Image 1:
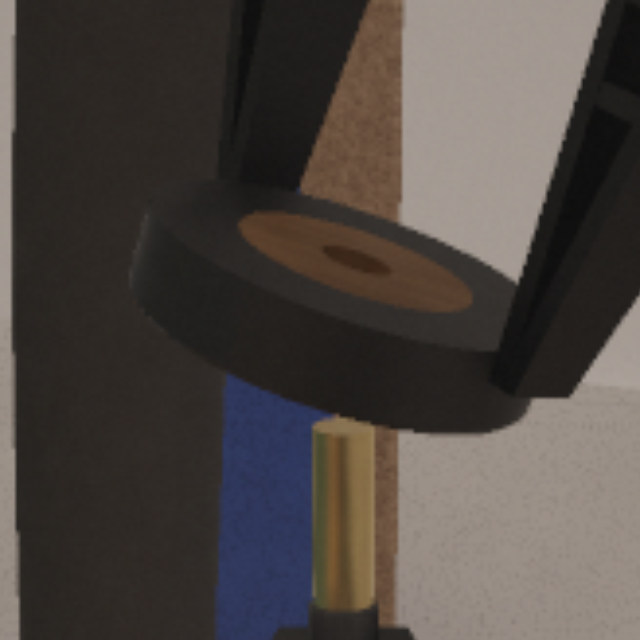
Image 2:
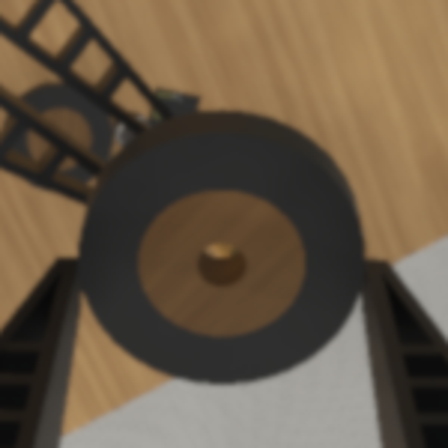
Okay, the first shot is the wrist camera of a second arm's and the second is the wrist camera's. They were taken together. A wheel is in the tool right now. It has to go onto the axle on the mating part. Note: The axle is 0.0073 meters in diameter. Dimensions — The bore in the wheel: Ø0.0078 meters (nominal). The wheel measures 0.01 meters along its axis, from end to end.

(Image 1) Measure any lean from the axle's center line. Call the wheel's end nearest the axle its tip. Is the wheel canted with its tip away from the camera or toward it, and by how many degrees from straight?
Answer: Tip away from the camera, 6°
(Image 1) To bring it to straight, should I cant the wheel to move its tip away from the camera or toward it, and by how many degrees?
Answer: Tip toward the camera, 6°
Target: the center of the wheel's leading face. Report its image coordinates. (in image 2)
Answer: (221, 236)
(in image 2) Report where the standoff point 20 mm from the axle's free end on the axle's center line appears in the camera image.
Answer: (283, 297)
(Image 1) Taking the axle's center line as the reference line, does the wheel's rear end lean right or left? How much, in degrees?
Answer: right, 18°
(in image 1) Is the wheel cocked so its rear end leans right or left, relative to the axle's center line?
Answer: right
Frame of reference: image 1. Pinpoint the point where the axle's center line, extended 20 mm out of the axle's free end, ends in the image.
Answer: (343, 254)
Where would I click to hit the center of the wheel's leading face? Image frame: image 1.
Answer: (329, 343)
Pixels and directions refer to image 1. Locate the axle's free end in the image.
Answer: (343, 426)
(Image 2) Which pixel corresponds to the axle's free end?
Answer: (248, 258)
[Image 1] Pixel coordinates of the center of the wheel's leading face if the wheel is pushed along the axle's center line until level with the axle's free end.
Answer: (329, 454)
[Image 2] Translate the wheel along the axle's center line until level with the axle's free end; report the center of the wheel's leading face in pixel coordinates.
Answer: (202, 215)
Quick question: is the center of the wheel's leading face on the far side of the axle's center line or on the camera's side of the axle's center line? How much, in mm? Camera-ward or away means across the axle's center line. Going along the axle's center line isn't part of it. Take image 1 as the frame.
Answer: camera's side, 11.8 mm
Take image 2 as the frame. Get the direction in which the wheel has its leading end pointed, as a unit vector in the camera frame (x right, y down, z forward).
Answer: [0.02, -0.48, 0.88]
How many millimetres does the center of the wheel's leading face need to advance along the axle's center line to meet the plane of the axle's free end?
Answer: 12.4 mm
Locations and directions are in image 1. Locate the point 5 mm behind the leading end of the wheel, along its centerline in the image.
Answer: (343, 300)
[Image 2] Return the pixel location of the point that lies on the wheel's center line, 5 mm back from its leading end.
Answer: (221, 251)
